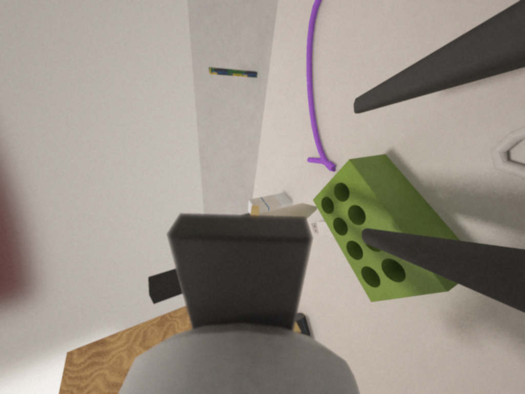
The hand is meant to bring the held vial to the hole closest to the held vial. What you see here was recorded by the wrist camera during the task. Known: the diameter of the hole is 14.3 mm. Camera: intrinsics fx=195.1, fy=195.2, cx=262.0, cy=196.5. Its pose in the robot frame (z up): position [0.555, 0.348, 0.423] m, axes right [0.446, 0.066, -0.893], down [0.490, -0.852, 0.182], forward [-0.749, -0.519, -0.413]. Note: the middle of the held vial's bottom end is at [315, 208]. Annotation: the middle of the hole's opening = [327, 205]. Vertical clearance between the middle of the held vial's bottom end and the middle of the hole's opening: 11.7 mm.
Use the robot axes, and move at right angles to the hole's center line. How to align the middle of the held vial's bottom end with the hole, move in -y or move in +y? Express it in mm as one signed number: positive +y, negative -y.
0.0

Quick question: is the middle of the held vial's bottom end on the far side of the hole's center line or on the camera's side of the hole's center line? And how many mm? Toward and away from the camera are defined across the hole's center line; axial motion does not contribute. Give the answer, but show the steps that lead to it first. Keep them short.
Tip at [315, 208], hole at [327, 205]
Gap along the axis ≈ 11.7 mm
Pushed straight in, it lands at [327, 205]
Its miss has a component of 0.3 px away from the camera
Scale that way ≈ 0.86 px/mm
Offset = 0.3 / 0.86 = 0.3 mm
So: far side, 0.3 mm

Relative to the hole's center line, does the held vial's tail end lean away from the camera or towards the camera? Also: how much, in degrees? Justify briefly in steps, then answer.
Tip at [315, 208]
20 mm back along its center line: [294, 213]
If it were straight, that would be at [294, 213]
The difference has a component of 0.4 px away from the camera
At about 0.72 px/mm, that's 0.4 / 0.72 = 0.6 mm
Its tail end leans asin(0.6 / 20) = 2° that way, so its tip points towards the camera
So: away, 2°

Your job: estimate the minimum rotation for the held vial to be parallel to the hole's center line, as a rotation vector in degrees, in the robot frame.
[-1, 2, 0]

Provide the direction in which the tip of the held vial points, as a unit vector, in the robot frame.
[0.03, 0.02, -1.00]

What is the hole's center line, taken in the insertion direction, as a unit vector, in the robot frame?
[0.00, 0.00, -1.00]

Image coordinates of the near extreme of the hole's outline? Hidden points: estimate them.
[333, 203]

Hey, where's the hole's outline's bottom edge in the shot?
[329, 213]

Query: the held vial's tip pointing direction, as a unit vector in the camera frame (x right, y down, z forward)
[0.91, -0.18, 0.38]

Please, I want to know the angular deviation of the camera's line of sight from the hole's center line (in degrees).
48°
